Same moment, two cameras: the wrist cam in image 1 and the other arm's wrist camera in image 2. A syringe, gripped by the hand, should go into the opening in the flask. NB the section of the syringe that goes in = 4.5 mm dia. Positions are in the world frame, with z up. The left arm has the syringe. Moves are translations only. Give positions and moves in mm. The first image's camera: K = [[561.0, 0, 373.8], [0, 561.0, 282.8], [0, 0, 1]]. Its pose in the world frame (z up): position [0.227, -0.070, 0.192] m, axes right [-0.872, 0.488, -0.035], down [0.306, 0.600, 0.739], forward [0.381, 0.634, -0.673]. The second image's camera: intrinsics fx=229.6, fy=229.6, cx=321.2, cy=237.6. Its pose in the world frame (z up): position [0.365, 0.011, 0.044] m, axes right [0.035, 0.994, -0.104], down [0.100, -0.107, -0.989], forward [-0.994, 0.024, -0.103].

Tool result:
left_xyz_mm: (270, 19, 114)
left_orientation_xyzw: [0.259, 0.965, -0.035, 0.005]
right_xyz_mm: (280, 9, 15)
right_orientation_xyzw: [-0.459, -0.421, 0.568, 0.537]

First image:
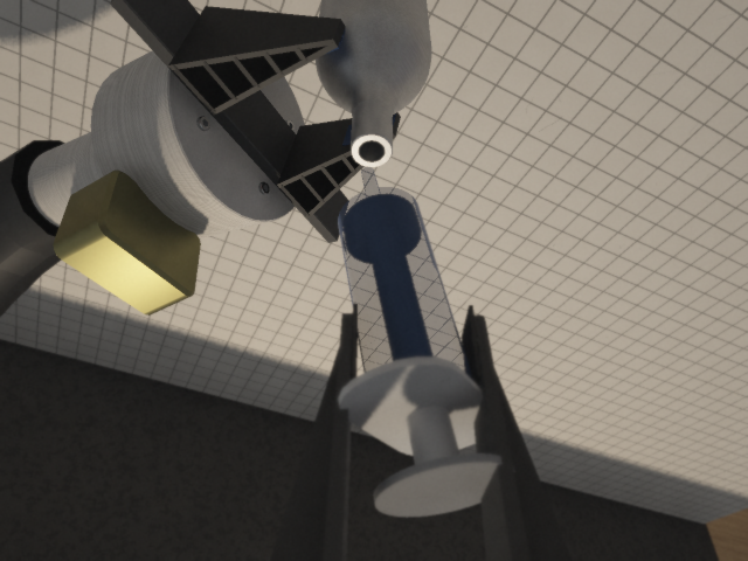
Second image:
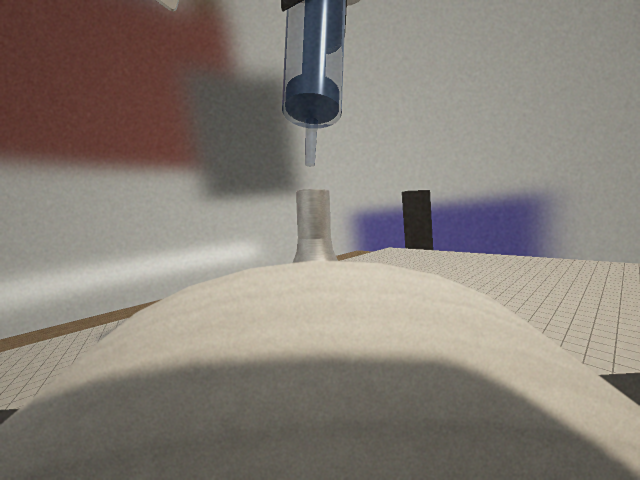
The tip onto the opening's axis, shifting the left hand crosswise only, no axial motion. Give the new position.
(269, 20, 114)
